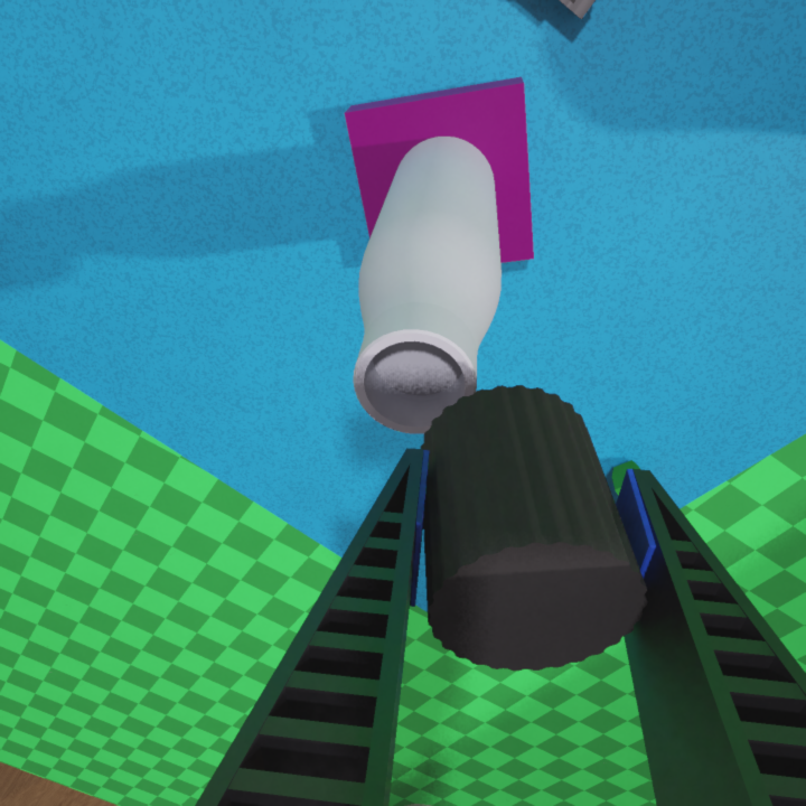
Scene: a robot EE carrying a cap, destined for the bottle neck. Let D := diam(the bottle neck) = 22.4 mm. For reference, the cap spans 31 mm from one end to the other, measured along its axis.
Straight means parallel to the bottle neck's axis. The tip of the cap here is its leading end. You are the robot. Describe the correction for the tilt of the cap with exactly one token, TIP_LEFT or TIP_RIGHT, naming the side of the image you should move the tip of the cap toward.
TIP_RIGHT
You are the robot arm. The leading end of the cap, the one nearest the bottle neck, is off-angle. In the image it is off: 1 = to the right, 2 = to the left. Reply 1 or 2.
2
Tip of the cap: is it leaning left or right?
Left.
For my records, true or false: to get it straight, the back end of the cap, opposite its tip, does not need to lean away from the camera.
True
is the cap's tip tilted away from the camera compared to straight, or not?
no
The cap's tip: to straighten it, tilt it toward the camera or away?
Away, by 4°.
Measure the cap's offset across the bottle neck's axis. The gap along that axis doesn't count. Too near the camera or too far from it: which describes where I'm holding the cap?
Too far from it.
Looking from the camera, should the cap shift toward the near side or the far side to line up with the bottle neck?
Near side
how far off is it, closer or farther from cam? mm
farther, 4.5 mm
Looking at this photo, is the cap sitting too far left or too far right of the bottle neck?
It's sitting too far right.
